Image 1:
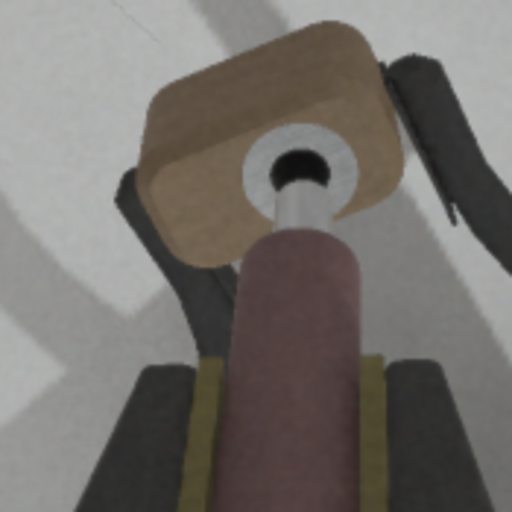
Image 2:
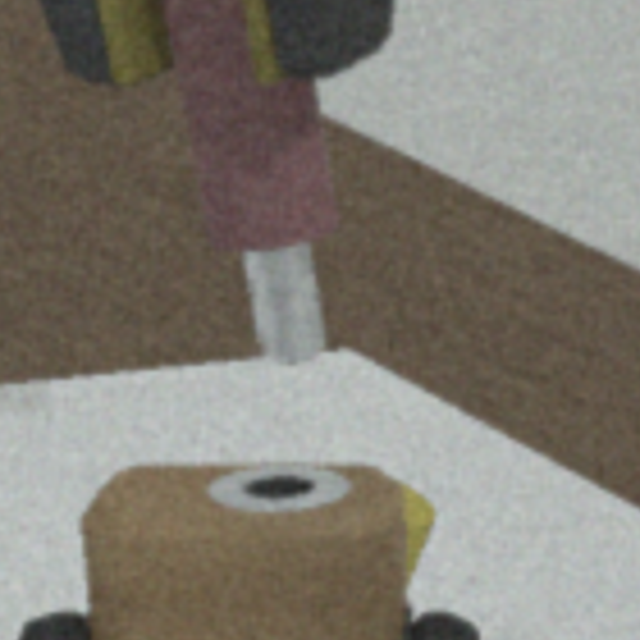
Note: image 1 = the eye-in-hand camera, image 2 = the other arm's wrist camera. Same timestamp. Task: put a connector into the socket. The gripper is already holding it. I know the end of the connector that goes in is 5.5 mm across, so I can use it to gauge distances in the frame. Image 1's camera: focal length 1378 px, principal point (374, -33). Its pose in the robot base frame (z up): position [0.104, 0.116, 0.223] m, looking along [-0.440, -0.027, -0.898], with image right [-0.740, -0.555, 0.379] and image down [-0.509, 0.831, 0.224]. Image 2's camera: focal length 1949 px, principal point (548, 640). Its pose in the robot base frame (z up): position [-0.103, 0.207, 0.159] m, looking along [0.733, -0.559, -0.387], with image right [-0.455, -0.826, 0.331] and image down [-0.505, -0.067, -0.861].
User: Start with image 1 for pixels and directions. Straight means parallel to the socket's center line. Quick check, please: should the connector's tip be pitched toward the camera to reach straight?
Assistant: No
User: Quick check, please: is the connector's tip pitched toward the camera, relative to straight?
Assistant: Yes
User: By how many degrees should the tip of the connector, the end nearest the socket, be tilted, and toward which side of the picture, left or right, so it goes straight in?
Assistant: 4° to the left
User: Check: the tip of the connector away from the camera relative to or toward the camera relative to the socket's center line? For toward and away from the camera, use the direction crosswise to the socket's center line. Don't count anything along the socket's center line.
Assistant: toward
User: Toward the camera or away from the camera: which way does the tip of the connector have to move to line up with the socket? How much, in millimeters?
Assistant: away, 3.5 mm
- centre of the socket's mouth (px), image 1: (300, 175)
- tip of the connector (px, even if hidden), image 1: (304, 199)
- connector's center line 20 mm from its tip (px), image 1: (296, 349)
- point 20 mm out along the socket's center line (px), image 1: (305, 286)
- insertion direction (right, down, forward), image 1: [-0.07, -0.36, 0.93]
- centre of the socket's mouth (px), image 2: (279, 488)
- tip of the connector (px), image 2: (294, 357)
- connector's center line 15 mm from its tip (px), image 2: (265, 183)
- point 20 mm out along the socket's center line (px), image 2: (266, 256)
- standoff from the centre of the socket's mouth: 10.7 mm
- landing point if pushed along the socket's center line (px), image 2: (301, 476)
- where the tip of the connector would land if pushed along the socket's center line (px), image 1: (301, 145)
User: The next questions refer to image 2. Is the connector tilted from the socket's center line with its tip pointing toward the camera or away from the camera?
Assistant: away
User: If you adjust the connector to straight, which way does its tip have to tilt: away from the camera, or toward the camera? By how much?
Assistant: Toward the camera, 4 degrees
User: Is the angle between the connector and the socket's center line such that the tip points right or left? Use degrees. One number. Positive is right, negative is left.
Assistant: 6
